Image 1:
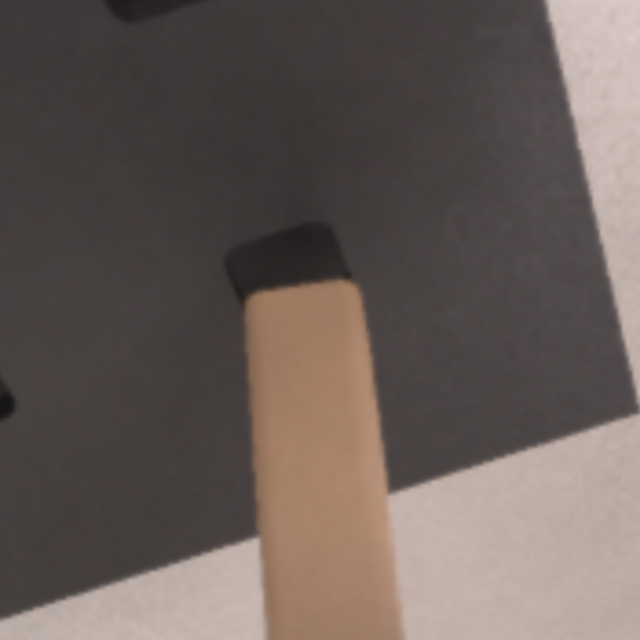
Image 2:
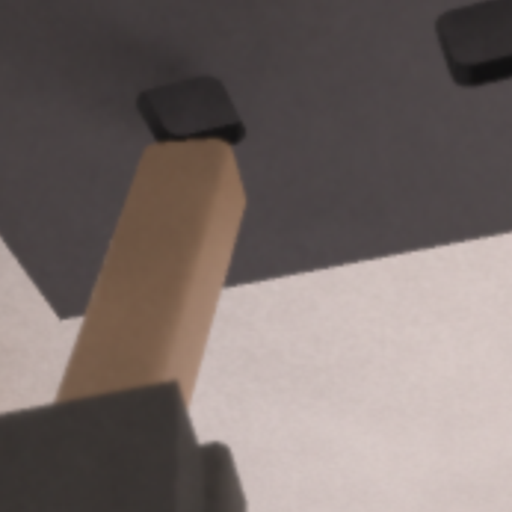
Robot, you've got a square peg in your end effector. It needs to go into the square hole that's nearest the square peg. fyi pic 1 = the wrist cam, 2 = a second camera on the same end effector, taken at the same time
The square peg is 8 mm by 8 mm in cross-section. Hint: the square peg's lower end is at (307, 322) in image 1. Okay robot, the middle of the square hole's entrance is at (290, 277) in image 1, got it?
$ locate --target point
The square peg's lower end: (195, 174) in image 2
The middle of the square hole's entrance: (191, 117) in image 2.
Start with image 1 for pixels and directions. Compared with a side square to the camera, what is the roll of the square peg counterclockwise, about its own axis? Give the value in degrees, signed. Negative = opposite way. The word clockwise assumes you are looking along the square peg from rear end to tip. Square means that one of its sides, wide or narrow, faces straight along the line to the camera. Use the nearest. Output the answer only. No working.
5
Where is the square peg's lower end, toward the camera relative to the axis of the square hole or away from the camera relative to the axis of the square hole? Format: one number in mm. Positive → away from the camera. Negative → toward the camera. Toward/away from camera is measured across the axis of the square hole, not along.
-1
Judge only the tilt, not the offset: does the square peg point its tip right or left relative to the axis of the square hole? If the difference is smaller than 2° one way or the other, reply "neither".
Right
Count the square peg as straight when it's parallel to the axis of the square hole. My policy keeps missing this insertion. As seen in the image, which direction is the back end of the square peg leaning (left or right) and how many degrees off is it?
Left, 5 degrees
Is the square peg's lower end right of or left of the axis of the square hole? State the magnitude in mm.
0 mm
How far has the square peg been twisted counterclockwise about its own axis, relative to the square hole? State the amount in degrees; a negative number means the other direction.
-8
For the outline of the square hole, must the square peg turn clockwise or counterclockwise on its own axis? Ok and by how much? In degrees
Counterclockwise, 8°
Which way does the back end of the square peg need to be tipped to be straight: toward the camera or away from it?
The back end needs to be tipped toward the camera.
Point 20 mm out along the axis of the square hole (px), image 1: (330, 459)
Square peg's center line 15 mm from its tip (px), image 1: (322, 482)
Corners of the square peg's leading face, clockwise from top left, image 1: (249, 294), (349, 279), (362, 350), (267, 364)
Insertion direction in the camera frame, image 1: [-0.19, -0.71, 0.67]
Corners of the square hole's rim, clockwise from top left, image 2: (129, 94), (217, 71), (251, 140), (167, 161)
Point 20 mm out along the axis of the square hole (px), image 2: (164, 283)
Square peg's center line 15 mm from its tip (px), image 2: (157, 294)
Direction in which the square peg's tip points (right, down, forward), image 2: [0.23, -0.73, 0.65]
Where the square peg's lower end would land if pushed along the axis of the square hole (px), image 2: (204, 120)
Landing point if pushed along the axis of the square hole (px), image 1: (294, 264)
